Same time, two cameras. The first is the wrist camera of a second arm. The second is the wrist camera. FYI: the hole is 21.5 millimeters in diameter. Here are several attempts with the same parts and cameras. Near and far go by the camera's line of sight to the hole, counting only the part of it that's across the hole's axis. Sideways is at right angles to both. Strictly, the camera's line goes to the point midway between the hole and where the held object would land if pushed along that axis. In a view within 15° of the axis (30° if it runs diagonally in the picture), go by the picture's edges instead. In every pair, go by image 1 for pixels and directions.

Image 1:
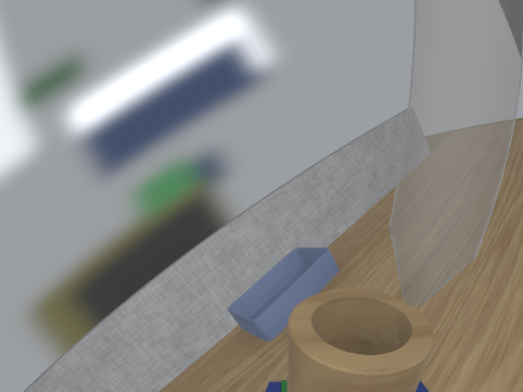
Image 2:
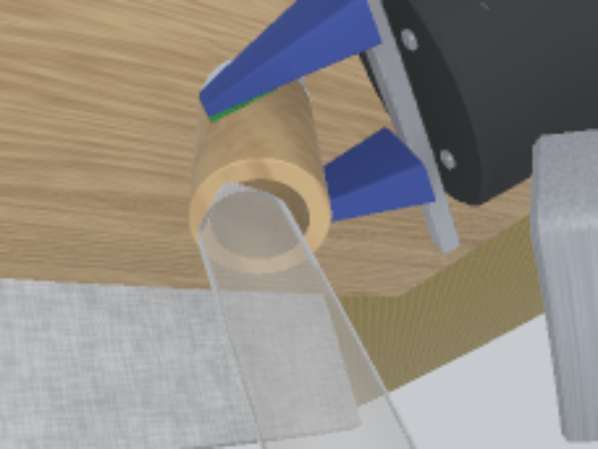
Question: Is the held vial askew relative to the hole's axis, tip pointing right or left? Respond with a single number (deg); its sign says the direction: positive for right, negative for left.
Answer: -5.7

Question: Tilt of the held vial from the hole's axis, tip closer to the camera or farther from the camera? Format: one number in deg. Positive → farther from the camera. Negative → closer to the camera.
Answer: 11.8

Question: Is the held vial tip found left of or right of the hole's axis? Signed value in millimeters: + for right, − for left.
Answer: 9.8

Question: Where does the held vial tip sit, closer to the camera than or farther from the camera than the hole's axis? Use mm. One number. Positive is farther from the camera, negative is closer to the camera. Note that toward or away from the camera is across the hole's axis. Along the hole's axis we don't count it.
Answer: 6.6

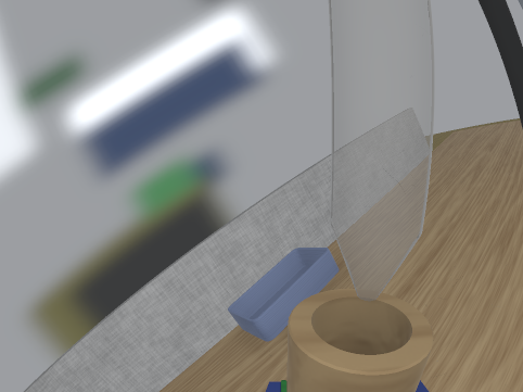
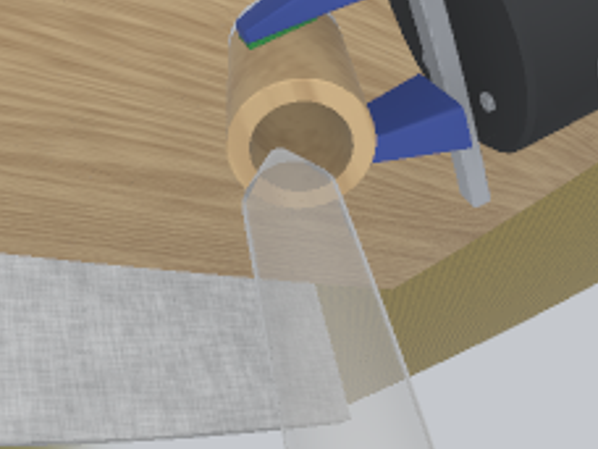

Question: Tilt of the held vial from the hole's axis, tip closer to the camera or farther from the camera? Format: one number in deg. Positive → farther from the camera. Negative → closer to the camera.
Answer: 5.5

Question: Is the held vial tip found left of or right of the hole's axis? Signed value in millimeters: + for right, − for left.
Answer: 0.2

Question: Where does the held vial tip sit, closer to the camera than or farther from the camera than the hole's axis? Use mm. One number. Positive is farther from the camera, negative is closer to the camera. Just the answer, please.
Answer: 4.9

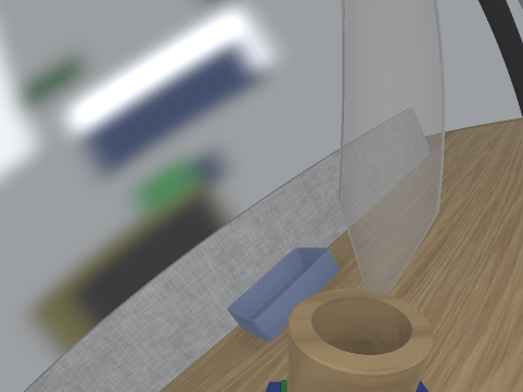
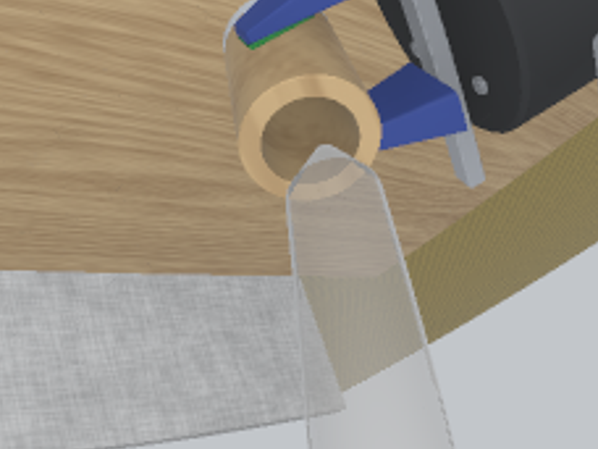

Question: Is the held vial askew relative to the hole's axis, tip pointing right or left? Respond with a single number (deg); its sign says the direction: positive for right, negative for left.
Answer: -0.3

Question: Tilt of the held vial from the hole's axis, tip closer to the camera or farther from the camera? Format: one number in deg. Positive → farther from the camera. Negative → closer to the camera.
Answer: -4.2

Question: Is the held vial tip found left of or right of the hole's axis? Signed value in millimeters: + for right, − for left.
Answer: 2.0

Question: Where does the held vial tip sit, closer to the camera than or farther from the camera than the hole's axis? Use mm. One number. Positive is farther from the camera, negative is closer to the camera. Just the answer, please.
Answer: -1.6

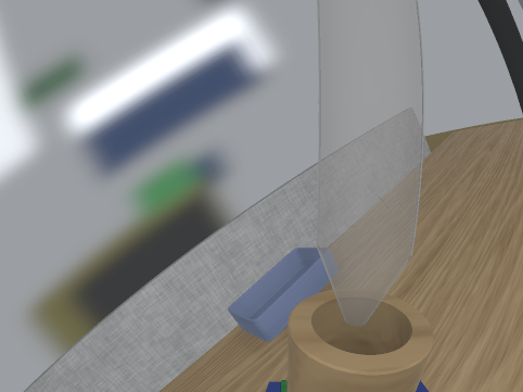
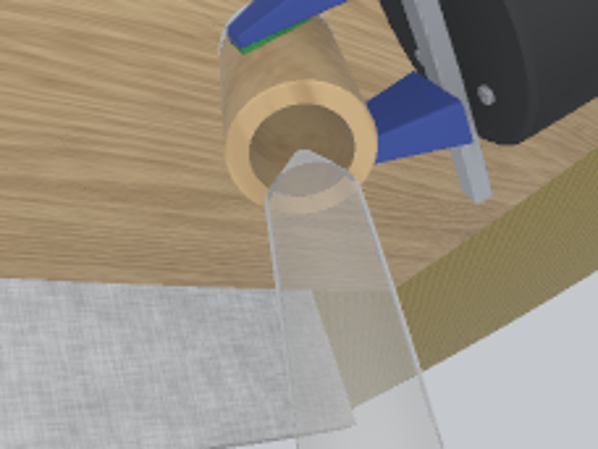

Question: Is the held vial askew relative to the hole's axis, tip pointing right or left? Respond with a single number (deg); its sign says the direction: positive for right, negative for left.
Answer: 0.2

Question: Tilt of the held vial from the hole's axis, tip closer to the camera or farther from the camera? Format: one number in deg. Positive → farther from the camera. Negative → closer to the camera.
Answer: 0.0

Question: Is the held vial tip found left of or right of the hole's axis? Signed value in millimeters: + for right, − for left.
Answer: -1.5

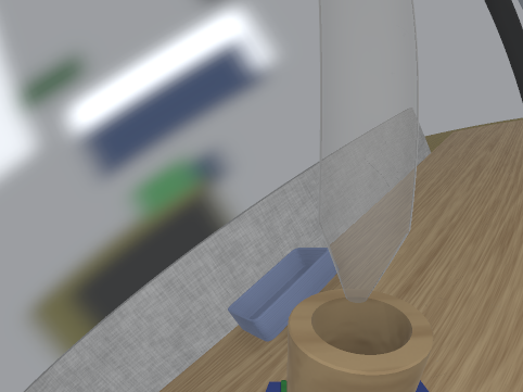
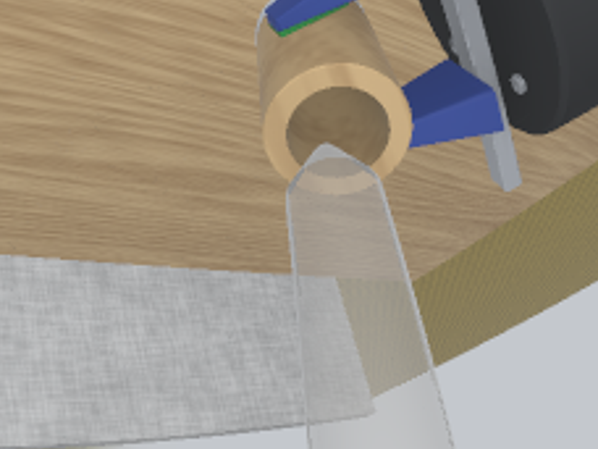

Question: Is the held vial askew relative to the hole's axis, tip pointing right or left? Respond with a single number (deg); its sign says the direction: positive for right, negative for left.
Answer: 0.0

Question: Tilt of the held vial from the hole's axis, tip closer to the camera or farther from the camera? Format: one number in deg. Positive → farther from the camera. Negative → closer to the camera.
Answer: 0.0

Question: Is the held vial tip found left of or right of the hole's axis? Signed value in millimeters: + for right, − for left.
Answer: -2.0

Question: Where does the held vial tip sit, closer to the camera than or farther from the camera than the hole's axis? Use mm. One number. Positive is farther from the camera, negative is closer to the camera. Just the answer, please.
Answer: 3.2

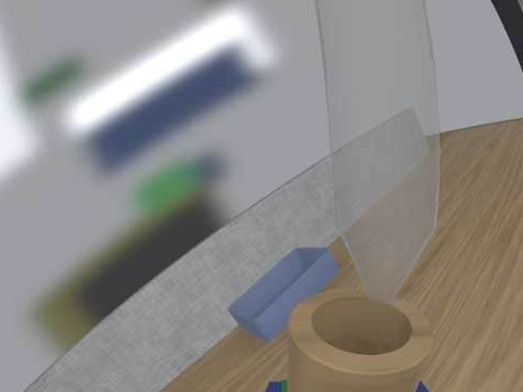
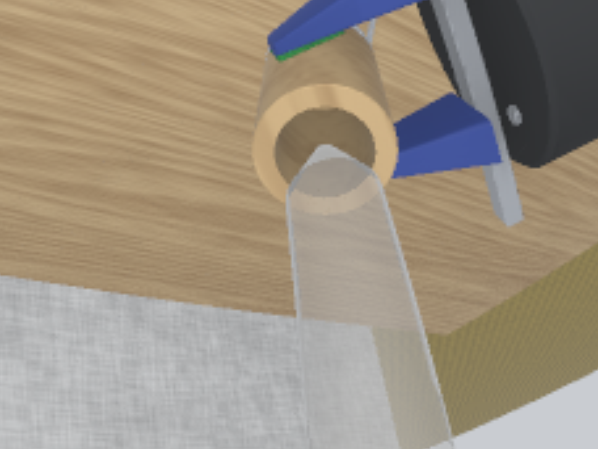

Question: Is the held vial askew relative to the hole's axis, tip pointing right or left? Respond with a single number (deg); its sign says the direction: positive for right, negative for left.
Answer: 4.3

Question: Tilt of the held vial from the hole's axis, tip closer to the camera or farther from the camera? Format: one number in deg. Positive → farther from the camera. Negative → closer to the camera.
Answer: 4.9

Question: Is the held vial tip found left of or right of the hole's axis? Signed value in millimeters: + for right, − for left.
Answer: 3.0
